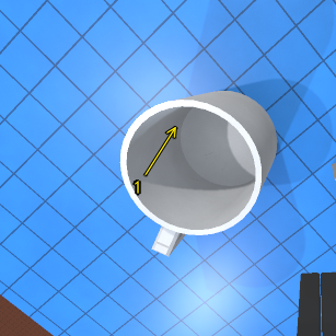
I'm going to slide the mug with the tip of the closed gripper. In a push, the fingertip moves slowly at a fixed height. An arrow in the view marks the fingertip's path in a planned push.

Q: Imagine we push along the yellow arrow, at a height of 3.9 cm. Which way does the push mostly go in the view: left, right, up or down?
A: up

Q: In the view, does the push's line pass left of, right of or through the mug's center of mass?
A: Left of it

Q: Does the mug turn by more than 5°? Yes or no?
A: Yes
